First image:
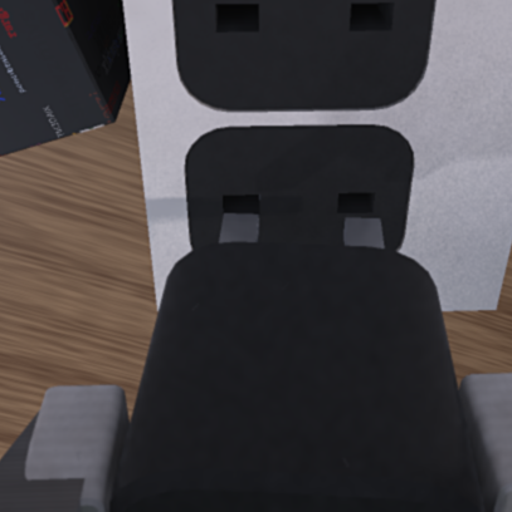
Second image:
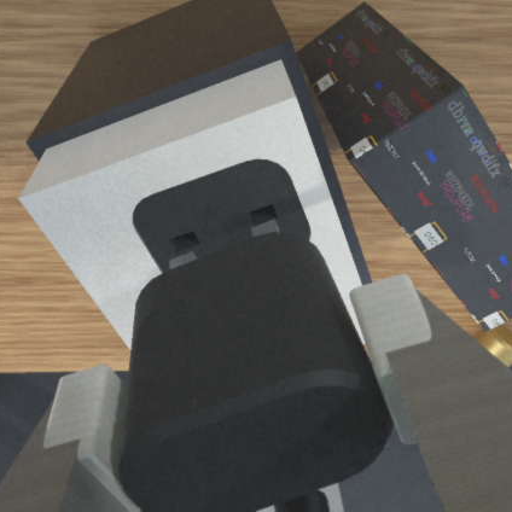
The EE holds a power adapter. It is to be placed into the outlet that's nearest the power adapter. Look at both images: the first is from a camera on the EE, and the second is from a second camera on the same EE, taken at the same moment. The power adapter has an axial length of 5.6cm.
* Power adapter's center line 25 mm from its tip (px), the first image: (299, 329)
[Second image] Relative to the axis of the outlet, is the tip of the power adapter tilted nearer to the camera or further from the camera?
Further
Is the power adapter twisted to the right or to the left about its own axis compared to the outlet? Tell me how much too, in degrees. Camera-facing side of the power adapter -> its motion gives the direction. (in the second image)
0°
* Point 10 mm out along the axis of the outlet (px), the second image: (224, 254)
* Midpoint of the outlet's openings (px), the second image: (223, 228)
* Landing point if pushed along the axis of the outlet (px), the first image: (299, 203)
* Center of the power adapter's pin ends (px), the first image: (301, 222)
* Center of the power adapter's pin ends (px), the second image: (224, 244)
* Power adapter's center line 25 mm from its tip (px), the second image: (235, 314)
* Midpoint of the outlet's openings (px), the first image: (298, 204)
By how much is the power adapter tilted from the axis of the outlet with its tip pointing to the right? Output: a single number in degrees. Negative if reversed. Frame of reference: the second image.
-4
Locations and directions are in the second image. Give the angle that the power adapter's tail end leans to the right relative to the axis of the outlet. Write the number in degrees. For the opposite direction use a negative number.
4
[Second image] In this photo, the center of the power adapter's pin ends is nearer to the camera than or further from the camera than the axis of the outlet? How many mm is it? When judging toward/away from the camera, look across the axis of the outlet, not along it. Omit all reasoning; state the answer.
0.2 mm further
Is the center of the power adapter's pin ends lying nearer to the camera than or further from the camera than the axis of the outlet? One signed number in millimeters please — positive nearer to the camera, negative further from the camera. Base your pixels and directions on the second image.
-0.2
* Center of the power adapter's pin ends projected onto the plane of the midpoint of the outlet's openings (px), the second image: (223, 229)
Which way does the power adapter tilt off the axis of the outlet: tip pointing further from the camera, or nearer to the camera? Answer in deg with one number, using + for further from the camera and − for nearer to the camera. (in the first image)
-3
